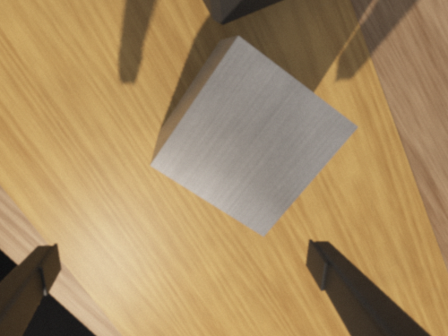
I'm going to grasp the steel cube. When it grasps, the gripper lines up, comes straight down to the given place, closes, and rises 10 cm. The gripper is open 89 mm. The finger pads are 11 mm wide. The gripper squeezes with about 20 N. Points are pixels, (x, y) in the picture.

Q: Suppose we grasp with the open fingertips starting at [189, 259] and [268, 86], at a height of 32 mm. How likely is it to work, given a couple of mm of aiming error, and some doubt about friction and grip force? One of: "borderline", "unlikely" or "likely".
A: unlikely
